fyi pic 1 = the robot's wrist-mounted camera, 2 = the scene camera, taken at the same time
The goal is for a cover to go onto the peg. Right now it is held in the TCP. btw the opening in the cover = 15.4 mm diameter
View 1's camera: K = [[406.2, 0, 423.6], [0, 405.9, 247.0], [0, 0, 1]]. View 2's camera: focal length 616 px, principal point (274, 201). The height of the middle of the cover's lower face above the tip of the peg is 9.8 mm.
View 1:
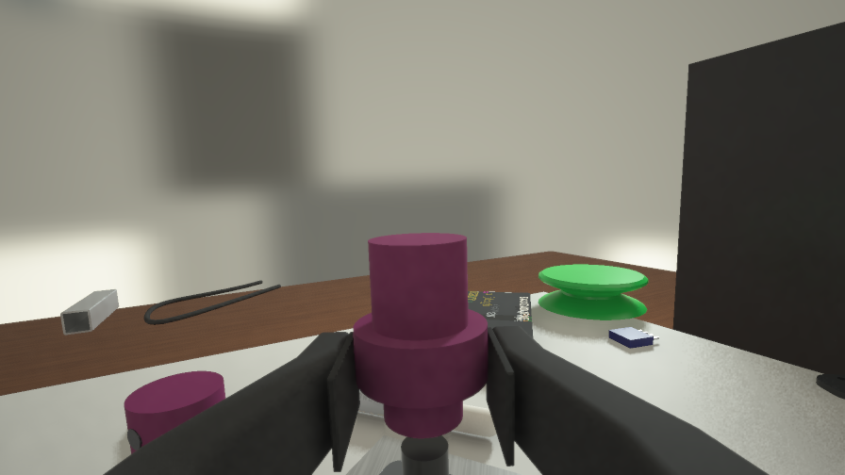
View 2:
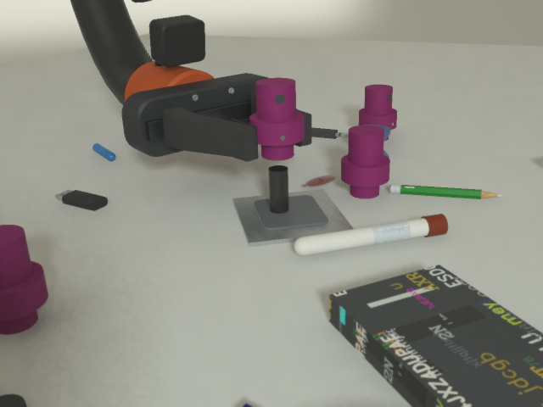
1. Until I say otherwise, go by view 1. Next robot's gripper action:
It's lined up and straight, so push it straight on.
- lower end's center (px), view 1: (423, 415)
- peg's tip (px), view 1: (424, 445)
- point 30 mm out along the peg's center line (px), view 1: (421, 350)
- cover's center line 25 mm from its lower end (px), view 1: (420, 334)
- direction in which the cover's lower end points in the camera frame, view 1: [0.03, 0.99, 0.15]
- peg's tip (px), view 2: (278, 168)
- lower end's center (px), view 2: (277, 155)
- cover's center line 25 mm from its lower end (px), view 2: (276, 121)
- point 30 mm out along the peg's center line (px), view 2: (277, 128)
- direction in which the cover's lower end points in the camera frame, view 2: [0.03, 0.92, 0.38]
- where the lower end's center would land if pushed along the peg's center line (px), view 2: (278, 168)
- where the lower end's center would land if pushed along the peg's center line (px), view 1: (424, 445)
